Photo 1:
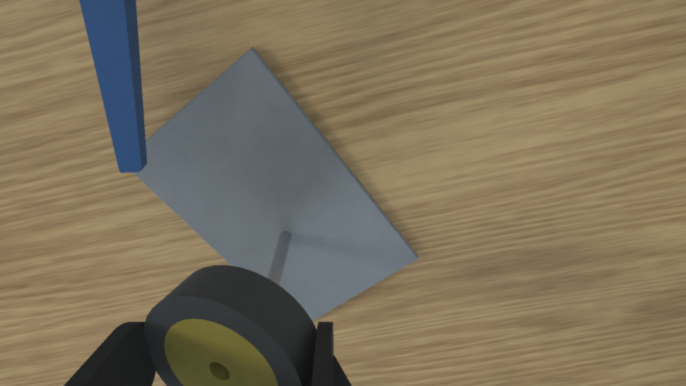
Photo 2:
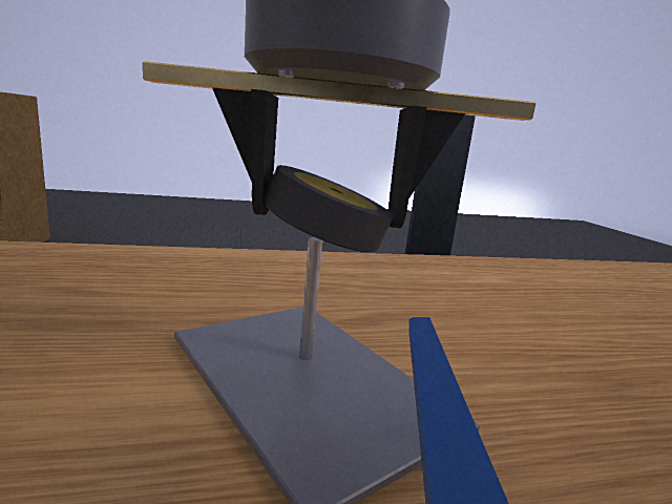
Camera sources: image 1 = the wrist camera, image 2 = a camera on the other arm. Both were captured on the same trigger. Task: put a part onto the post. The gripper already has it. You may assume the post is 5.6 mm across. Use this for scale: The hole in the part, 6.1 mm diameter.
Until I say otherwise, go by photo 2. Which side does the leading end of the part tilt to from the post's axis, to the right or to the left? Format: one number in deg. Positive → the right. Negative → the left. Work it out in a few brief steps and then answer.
Leading end at (322, 224)
10 mm back along its center line: (332, 200)
If it were straight, that would be at (324, 198)
The difference has a component of 8.1 px to the right
At about 2.68 px/mm, that's 8.1 / 2.68 = 3.0 mm
Its back end leans asin(3.0 / 10) = 17° that way, so its leading end points to the left
=> -17

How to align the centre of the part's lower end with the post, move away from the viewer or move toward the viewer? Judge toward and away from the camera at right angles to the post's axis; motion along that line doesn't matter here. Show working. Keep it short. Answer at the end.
Photo 2: leading end at (322, 224), post at (315, 239)
Photo 1: leading end at (248, 332), post at (260, 323)
Let g be the gap along the axis, d the offset away from photo 2's camera, and s the offset to the right in photo 2
s ≈ 1.9 mm
In photo 2 it looks 5.8 mm out along the axis: 0.97 g + 0.25 d = 5.8
In photo 1 it looks 3.0 mm out along the axis: 0.71 g + 0.67 d + 0.22 s = 3.0
Solving: g = 6.9 mm, d = -3.4 mm
=> Away
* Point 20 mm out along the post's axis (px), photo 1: (245, 380)
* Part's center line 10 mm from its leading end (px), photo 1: (228, 359)
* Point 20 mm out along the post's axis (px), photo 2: (320, 188)
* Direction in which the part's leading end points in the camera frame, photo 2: [-0.39, 0.88, 0.26]
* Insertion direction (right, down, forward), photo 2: [-0.10, 0.96, 0.27]
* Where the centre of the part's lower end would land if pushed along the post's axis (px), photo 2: (320, 241)
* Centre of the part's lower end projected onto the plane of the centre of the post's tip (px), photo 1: (253, 314)
